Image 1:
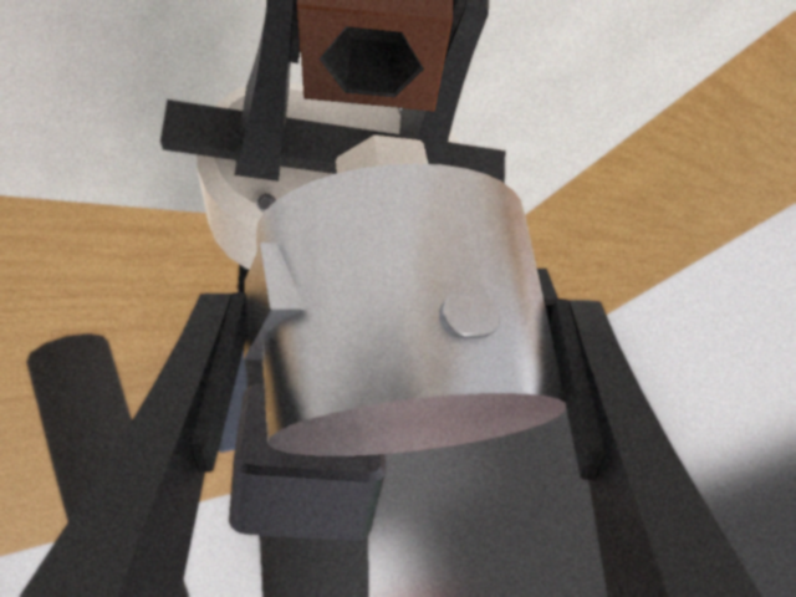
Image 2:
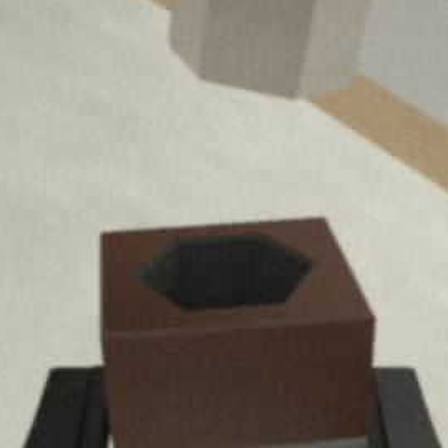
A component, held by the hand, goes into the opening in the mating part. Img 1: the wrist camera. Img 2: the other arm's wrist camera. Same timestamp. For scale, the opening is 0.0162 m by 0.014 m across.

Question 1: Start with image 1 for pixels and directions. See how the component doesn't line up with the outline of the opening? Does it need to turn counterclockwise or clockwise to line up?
counterclockwise

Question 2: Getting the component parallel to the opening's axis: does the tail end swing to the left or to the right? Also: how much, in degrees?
10° left

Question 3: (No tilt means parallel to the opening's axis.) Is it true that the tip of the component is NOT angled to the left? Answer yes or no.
no

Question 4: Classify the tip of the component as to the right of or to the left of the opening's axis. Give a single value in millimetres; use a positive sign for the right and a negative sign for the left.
+3.0

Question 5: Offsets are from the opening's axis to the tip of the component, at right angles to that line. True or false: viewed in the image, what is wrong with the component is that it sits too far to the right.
True

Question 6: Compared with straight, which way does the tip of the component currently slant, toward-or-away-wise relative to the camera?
Toward the camera

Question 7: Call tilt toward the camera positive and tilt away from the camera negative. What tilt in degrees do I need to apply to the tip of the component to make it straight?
-3°

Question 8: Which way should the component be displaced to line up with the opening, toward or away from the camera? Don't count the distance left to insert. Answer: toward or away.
toward

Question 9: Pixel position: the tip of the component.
(383, 161)

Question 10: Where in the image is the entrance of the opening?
(371, 64)

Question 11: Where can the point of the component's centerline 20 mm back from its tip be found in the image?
(399, 281)

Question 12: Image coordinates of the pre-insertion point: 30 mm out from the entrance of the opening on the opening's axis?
(358, 222)

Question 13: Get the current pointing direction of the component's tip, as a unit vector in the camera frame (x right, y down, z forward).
[-0.12, -0.92, 0.36]

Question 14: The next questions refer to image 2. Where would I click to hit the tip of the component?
(258, 68)

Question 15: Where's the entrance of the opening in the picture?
(225, 268)

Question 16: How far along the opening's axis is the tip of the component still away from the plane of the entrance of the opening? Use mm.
18.3 mm

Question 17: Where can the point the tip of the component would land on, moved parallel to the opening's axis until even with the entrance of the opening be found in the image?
(259, 270)

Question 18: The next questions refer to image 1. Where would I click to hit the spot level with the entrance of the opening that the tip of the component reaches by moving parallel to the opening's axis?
(389, 69)

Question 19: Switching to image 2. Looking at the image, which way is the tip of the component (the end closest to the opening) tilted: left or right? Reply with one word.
left

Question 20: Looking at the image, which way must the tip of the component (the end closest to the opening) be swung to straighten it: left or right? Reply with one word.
right
